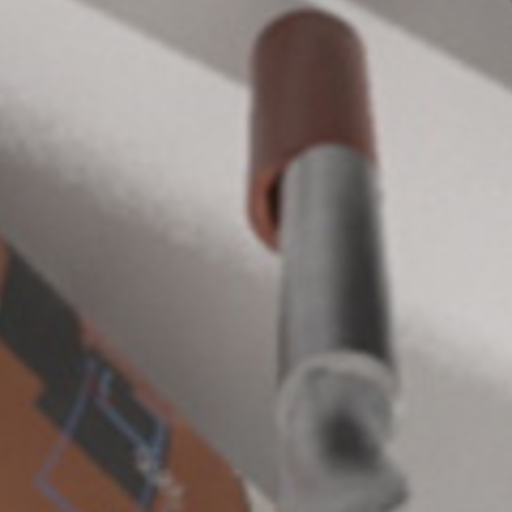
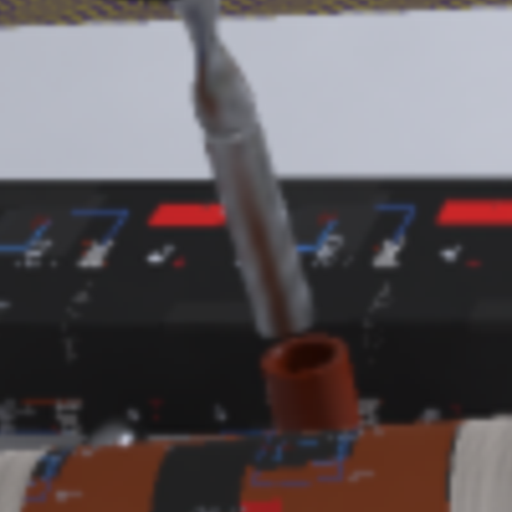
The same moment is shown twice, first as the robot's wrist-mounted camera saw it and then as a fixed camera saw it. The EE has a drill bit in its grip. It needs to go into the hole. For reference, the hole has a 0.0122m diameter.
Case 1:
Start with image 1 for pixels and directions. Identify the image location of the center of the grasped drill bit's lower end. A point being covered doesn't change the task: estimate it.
(331, 186)

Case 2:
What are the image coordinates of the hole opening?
(314, 206)

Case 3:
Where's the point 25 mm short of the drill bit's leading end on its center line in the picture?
(336, 302)

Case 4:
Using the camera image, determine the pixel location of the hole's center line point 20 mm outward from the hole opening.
(319, 309)

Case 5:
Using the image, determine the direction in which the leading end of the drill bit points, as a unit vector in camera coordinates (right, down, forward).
[0.00, -0.31, 0.95]

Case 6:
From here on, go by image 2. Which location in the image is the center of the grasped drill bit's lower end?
(288, 328)

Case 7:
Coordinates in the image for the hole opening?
(304, 355)

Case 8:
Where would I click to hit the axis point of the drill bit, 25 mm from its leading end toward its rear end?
(255, 214)

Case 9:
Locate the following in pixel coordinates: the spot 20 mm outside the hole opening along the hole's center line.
(285, 266)

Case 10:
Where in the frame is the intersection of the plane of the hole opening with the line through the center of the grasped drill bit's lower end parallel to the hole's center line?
(292, 345)

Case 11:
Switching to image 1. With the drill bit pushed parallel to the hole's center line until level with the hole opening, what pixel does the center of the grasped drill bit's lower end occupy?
(330, 168)

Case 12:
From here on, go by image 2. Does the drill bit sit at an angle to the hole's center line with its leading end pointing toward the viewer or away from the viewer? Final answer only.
toward

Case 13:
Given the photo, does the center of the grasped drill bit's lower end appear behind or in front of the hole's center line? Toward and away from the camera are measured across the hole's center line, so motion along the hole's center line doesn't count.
behind

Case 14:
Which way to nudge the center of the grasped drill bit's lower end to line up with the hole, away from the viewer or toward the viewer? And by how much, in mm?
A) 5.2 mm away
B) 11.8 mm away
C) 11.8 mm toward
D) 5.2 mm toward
D

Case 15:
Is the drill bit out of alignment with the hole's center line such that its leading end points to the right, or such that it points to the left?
right
